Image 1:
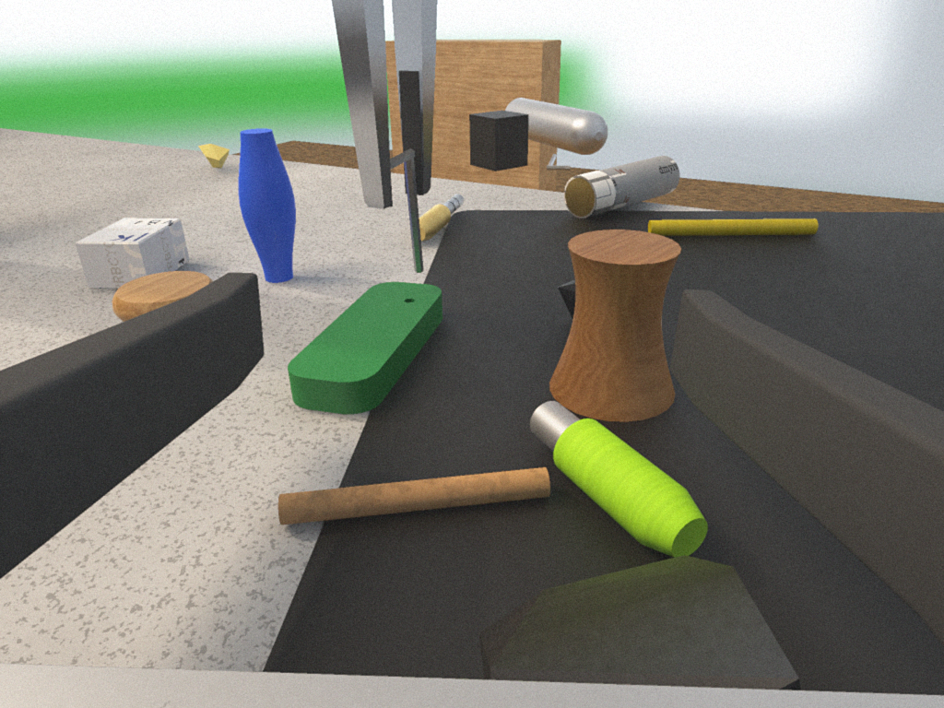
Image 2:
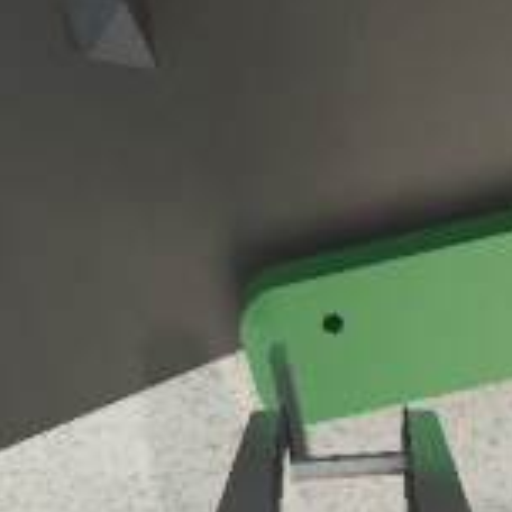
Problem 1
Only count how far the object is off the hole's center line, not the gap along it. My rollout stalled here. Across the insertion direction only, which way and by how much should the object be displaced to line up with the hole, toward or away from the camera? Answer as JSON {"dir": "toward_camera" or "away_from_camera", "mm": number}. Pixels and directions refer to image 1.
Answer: {"dir": "toward_camera", "mm": 8}

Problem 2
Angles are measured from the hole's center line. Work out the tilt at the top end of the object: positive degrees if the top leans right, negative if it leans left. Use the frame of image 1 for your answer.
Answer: -2°

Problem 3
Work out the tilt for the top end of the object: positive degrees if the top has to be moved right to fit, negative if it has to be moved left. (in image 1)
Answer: +2°

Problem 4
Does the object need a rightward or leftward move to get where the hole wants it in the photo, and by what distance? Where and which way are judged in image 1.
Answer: Leftward, 4 mm

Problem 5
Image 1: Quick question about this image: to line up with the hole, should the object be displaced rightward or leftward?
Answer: It should be displaced leftward.

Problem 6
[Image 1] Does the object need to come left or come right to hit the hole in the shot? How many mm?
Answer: Left, 4 mm

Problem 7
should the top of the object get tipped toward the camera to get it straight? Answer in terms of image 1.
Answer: no

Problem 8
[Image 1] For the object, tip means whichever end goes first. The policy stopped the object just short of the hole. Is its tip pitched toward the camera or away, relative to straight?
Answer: Its tip is pitched away from the camera.

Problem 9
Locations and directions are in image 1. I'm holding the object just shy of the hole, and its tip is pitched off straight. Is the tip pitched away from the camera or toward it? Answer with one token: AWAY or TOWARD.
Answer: AWAY
